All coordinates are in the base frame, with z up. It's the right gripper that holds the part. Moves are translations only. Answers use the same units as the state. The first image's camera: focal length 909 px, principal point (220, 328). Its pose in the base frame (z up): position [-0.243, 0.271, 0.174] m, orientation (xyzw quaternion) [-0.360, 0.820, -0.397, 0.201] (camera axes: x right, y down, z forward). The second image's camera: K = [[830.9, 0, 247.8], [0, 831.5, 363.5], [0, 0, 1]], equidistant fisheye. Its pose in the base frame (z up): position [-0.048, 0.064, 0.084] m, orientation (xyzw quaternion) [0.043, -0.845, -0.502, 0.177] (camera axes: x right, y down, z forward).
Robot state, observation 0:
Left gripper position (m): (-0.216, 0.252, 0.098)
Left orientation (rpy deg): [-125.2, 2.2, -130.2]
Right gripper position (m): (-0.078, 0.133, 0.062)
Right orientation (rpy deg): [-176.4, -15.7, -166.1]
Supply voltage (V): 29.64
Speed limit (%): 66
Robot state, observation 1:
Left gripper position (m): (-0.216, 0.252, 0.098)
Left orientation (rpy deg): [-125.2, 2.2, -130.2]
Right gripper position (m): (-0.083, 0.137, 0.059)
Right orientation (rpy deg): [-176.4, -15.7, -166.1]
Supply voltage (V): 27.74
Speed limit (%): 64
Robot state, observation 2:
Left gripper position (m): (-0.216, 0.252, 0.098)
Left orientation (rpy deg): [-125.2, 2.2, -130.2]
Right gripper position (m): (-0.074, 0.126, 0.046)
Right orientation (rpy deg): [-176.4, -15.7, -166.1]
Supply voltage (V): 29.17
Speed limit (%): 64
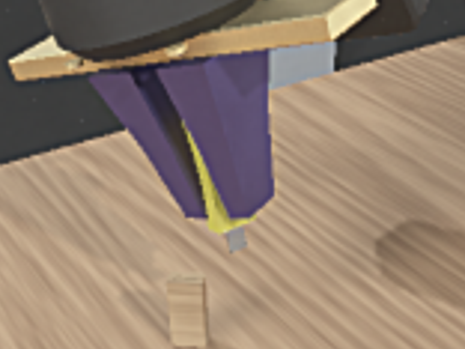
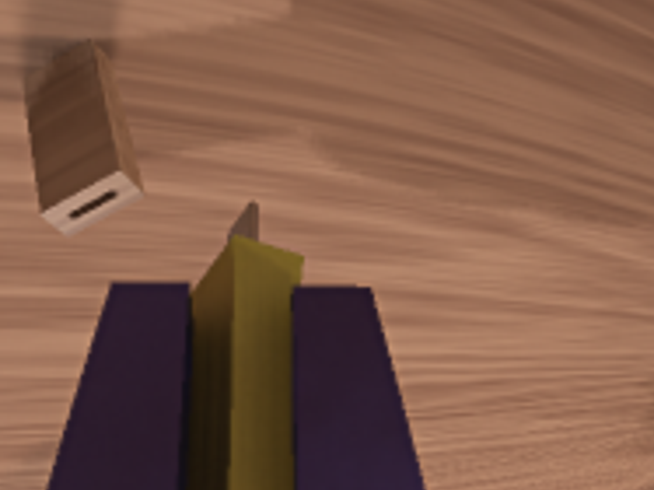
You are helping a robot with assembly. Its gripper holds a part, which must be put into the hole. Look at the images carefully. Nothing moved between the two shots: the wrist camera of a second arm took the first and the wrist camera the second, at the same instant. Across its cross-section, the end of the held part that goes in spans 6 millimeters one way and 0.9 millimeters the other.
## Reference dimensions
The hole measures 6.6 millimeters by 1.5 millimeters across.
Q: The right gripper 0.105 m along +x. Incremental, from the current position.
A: (0.105, 0.000, 0.000)

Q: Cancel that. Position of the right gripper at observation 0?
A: (-0.078, 0.133, 0.062)
